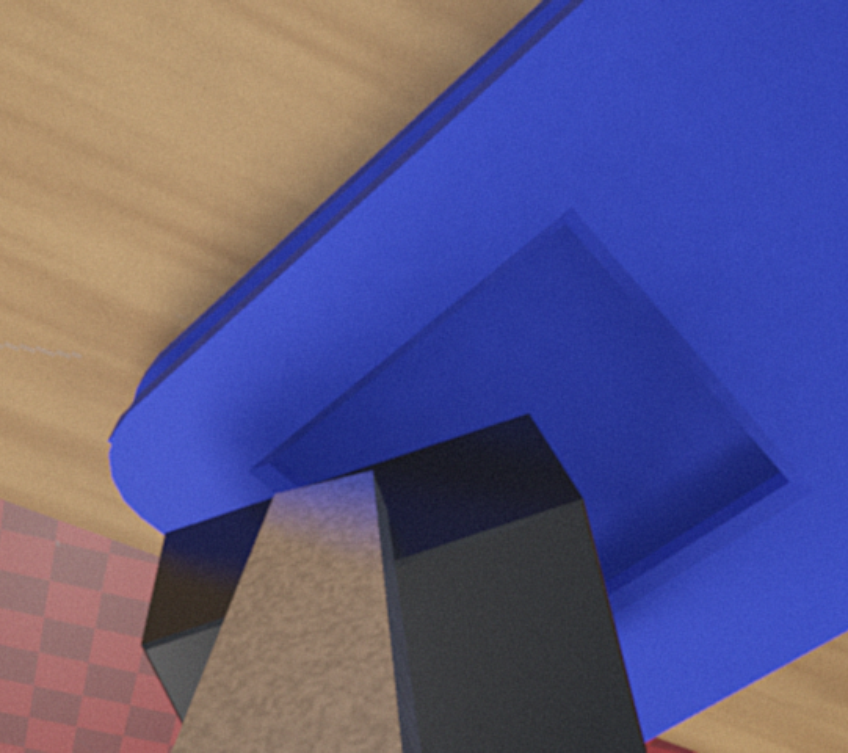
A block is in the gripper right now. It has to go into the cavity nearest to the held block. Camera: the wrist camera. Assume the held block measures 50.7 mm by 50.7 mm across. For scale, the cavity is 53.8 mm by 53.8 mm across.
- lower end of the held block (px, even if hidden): (401, 618)
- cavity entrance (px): (533, 481)
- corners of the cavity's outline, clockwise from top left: (267, 471), (568, 228), (795, 490), (506, 669)
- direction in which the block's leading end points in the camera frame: [-0.13, -0.36, 0.92]
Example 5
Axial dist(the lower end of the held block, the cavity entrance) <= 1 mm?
no
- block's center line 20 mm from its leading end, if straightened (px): (401, 735)
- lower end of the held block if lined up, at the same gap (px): (542, 523)
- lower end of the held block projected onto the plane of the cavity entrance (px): (401, 572)
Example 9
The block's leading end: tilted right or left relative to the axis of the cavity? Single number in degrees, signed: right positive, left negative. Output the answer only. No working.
-8.1
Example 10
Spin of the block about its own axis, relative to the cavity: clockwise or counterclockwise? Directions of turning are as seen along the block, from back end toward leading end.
clockwise
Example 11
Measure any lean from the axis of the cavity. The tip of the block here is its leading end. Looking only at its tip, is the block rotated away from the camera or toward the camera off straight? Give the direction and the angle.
Away from the camera, 6.9°
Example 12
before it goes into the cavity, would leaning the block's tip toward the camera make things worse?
no
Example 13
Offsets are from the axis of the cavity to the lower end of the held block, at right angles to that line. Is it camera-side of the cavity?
No.
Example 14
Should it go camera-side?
Yes.
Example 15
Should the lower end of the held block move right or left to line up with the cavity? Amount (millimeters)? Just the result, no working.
right, 20.7 mm
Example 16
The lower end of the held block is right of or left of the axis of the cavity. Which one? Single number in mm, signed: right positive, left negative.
-20.7
